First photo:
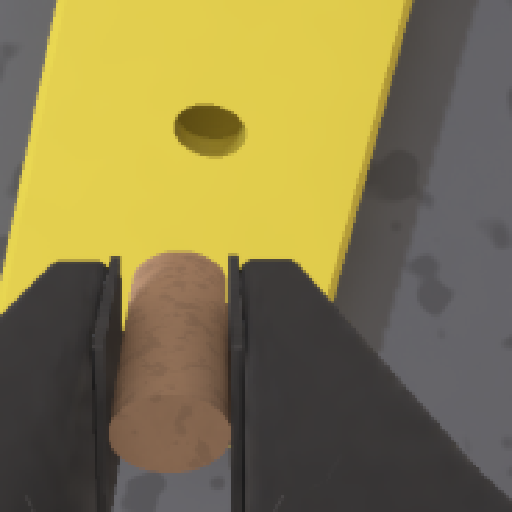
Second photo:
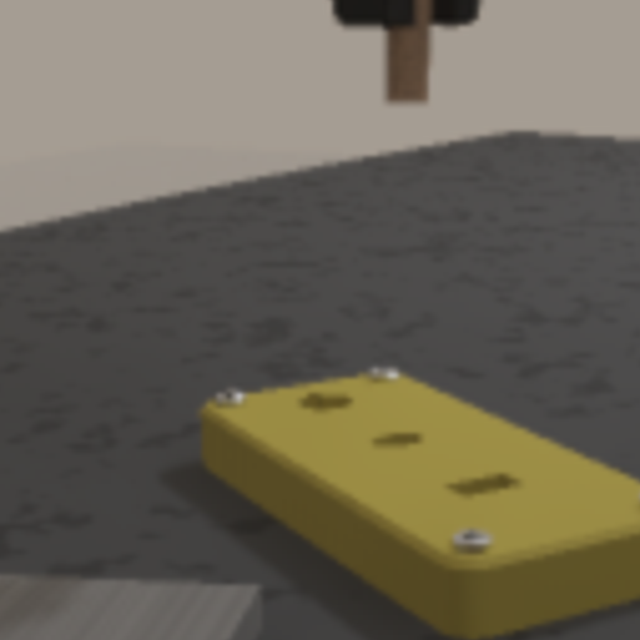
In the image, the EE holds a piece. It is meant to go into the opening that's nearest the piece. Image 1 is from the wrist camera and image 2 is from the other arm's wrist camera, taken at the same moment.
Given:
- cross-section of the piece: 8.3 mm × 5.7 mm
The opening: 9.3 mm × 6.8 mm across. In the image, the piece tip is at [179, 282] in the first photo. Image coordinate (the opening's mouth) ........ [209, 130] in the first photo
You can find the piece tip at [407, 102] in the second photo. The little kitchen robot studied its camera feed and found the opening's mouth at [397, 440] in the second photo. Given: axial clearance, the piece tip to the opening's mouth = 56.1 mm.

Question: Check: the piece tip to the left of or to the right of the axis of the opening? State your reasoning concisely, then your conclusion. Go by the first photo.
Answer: Leading end at [179, 282], opening at [209, 130]
Gap along the axis ≈ 56.1 mm
Pushed straight in, it lands at [189, 127]
Its miss has a component of 20.8 px left
Scale that way ≈ 7.95 px/mm
Offset = 20.8 / 7.95 = 2.6 mm
Answer: Left
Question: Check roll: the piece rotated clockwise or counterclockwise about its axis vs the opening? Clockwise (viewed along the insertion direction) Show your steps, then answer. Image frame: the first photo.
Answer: Across its leading end, its midline runs from [132, 282] to [226, 282]
Matched to the opening, that would run from [133, 272] to [224, 292]
So it's rolled about 13° counterclockwise
Answer: Counterclockwise
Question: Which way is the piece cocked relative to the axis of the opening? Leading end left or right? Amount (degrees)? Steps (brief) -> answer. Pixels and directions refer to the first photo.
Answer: Leading end at [179, 282]
20 mm back along its center line: [173, 377]
If it were straight, that would be at [173, 377]
The difference has a component of 0.0 px left
At about 13.66 px/mm, that's 0.0 / 13.66 = 0.0 mm
Its back end leans asin(0.0 / 20) = 0° that way
Answer: 0 degrees
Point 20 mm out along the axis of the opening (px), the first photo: [209, 174]
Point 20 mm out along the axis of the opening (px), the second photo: [395, 323]
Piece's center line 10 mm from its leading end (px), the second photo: [407, 40]
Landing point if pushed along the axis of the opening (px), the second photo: [410, 437]
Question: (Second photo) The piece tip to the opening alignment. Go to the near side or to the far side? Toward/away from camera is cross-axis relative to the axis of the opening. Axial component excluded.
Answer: Near side
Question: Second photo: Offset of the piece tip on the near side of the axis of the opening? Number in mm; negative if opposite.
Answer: -1.4
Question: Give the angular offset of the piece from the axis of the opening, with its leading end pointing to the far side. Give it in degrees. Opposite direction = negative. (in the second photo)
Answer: 0
